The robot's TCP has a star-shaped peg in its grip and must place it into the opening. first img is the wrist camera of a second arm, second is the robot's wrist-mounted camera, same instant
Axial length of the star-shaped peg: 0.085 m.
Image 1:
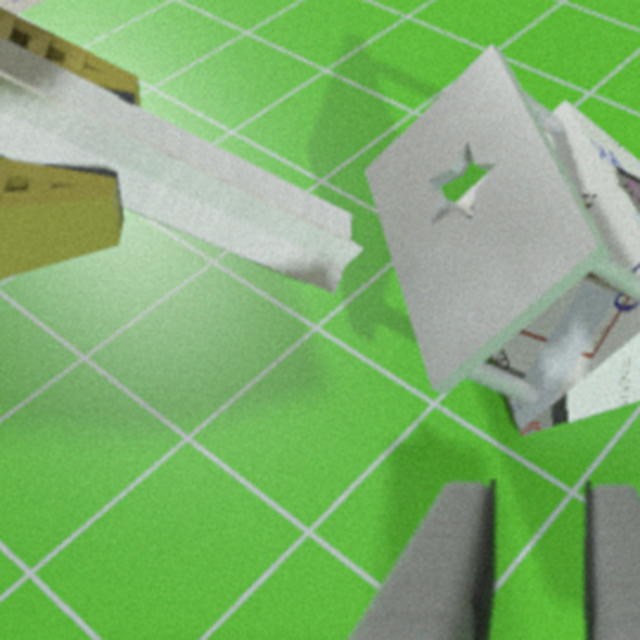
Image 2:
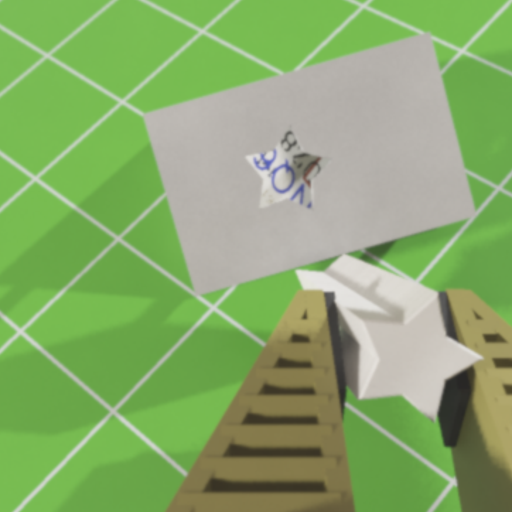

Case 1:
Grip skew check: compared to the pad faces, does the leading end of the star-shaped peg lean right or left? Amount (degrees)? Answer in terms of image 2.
left, 3°
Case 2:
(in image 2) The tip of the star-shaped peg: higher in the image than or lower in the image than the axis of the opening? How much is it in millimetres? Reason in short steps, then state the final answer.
Leading end at (329, 294), opening at (288, 172)
Gap along the axis ≈ 11.1 mm
Pushed straight in, it lands at (324, 290)
Its miss has a component of 118.2 px down in the image
Scale that way ≈ 3.75 px/mm
Offset = 118.2 / 3.75 = 31.5 mm
=> lower, 31.5 mm
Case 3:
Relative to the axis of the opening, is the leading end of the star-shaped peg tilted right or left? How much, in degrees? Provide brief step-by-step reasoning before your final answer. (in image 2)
Leading end at (329, 294)
50 mm back along its center line: (369, 324)
If it were straight, that would be at (362, 323)
The difference has a component of 7.0 px right
At about 5.03 px/mm, that's 7.0 / 5.03 = 1.4 mm
Its tail end leans asin(1.4 / 50) = 2° that way, so its leading end points left
=> left, 2°
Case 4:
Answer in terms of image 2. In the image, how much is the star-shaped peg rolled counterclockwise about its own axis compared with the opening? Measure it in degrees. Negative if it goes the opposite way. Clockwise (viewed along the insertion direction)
-16
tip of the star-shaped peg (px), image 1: (335, 256)
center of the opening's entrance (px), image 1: (458, 185)
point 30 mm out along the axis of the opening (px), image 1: (365, 127)
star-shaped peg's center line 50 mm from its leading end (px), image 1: (146, 169)
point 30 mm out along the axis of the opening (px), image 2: (298, 168)
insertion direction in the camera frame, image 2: [-0.03, -0.11, 0.99]
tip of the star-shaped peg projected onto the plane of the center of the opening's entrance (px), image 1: (369, 272)
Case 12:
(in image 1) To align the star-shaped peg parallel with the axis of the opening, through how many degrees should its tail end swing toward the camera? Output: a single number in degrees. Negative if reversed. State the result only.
-1
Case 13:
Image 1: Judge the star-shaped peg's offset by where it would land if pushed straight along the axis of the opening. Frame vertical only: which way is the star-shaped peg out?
Toward the bottom
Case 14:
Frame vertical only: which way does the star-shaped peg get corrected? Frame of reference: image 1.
Toward the top
